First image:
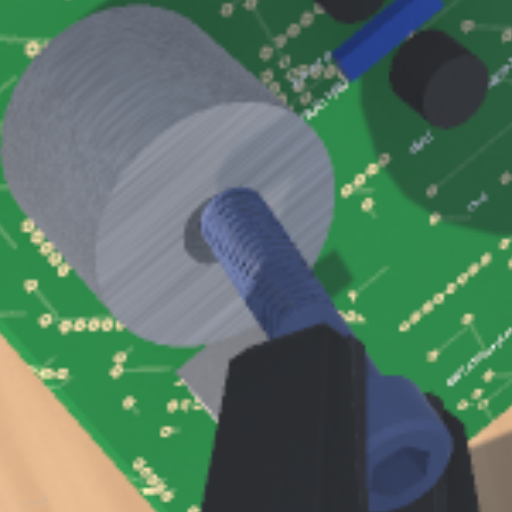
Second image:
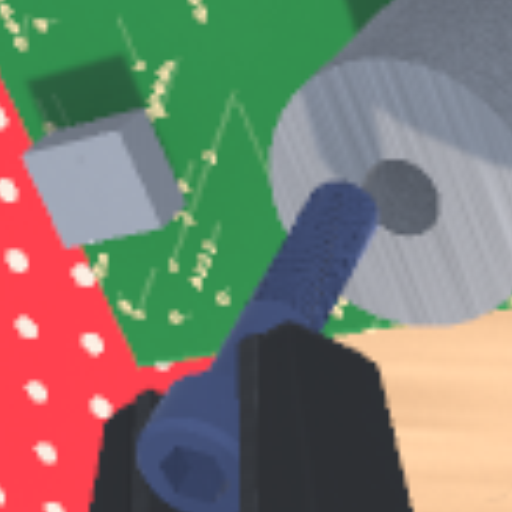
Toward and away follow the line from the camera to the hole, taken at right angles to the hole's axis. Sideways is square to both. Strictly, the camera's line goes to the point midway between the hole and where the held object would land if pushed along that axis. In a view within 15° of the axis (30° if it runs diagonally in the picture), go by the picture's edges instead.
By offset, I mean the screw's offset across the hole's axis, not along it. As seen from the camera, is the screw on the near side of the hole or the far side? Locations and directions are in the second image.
far
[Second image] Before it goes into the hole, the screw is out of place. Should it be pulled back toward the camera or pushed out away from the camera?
Pulled back
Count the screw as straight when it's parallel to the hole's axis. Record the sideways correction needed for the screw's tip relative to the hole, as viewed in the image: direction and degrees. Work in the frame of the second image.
Right, 9°
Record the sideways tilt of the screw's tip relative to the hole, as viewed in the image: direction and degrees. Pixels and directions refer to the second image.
Left, 9°
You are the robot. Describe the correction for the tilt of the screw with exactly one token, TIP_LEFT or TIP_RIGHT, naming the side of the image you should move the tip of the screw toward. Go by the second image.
TIP_RIGHT
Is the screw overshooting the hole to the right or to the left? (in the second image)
left
